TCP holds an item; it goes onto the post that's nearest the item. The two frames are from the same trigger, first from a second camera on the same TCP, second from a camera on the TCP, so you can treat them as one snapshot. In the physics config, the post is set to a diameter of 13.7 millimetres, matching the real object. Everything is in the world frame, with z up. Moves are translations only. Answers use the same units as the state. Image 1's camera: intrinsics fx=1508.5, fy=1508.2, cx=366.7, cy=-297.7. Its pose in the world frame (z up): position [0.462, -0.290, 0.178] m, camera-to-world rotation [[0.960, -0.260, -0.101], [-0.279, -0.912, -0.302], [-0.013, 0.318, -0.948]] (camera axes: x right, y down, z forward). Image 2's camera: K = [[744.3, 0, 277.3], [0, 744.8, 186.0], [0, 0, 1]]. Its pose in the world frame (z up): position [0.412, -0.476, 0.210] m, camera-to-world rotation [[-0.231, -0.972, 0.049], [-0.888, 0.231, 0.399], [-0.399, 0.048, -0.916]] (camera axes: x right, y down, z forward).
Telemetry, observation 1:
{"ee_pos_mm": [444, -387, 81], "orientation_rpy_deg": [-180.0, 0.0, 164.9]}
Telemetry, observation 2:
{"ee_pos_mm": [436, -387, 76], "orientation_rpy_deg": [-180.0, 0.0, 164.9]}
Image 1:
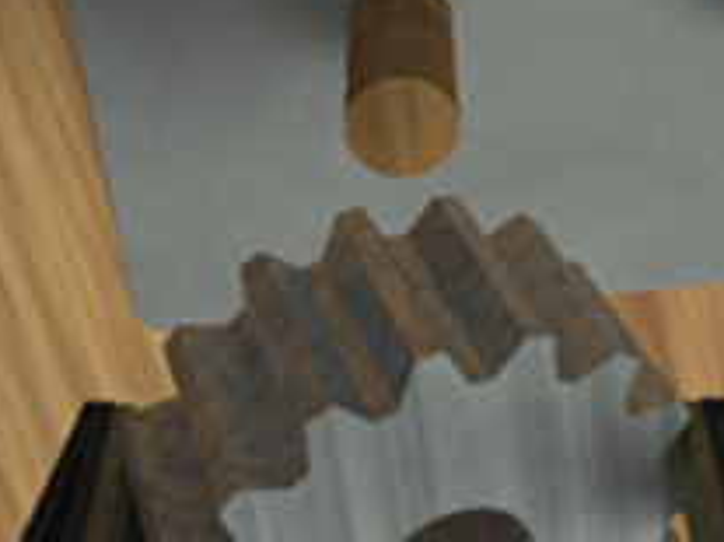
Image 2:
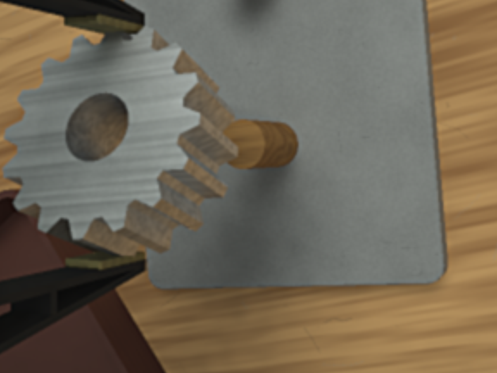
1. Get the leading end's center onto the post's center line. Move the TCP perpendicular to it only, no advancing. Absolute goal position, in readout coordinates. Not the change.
[439, -389, 76]
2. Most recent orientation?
[-180.0, 0.0, 164.9]
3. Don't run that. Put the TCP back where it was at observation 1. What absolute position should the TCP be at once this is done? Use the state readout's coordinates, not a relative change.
[444, -387, 81]
